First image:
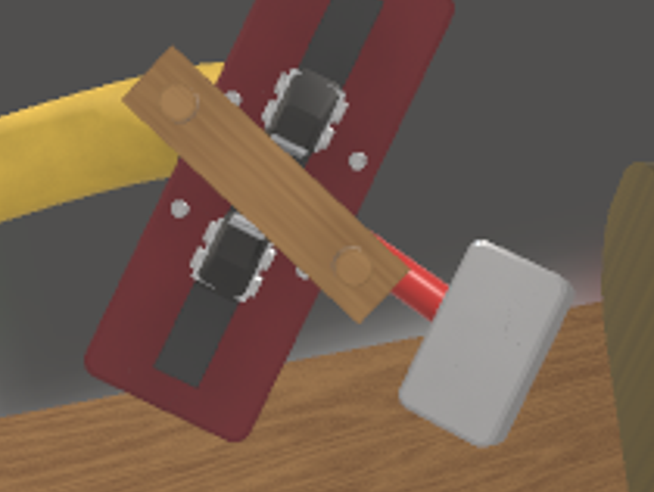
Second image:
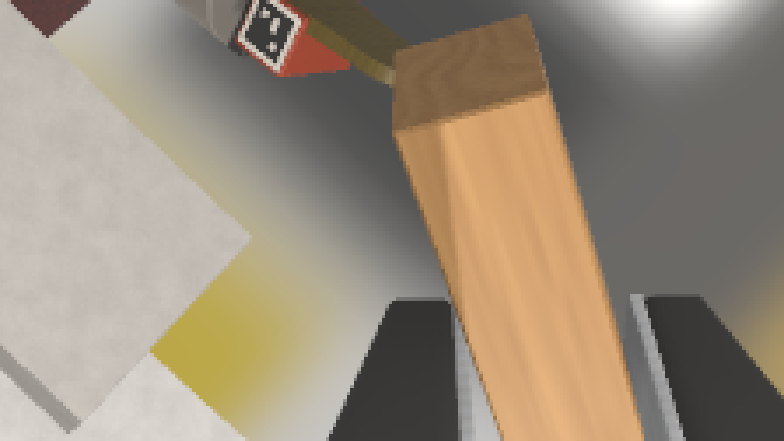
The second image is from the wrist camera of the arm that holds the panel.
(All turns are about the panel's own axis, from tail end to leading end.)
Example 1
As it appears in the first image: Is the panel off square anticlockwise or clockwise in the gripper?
Clockwise
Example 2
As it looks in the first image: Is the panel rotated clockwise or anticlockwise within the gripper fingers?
Clockwise
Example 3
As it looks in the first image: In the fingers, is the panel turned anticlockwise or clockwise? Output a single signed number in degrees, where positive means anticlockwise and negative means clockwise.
-17.5
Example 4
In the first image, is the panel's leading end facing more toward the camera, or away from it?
Toward
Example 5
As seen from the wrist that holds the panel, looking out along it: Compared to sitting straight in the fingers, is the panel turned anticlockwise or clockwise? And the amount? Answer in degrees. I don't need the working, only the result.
17.5° anticlockwise
